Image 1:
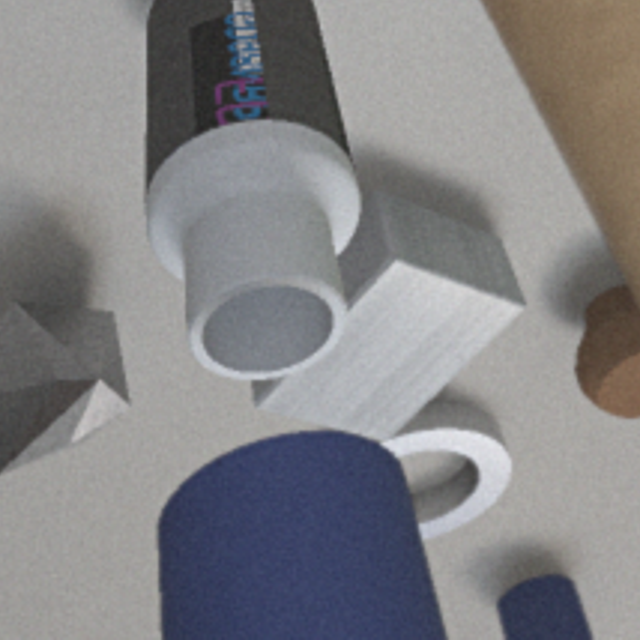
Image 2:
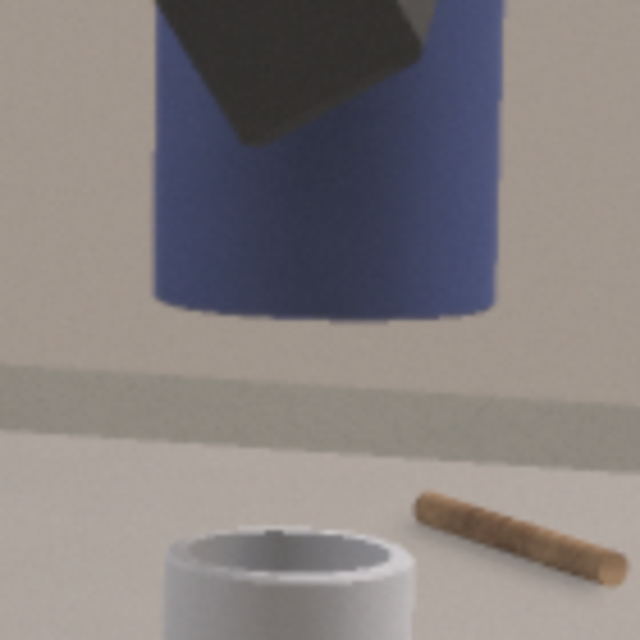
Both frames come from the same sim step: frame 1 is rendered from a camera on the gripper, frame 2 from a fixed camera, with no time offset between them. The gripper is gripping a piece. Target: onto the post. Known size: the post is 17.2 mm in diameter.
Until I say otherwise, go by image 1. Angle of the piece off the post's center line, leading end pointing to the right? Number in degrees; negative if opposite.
-2

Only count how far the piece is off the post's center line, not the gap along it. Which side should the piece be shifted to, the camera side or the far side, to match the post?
The camera side, 2 mm.

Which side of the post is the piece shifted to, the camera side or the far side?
The far side, 2 mm.

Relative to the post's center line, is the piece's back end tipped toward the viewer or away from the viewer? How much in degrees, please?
1° toward
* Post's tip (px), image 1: (268, 330)
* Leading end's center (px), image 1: (284, 506)
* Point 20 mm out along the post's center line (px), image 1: (291, 523)
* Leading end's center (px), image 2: (324, 302)
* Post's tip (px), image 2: (289, 552)
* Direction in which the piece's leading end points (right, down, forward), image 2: [-0.03, 0.98, 0.20]
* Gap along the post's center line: 17 mm
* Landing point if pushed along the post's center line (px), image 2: (317, 554)
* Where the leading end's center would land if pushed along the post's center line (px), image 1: (265, 343)
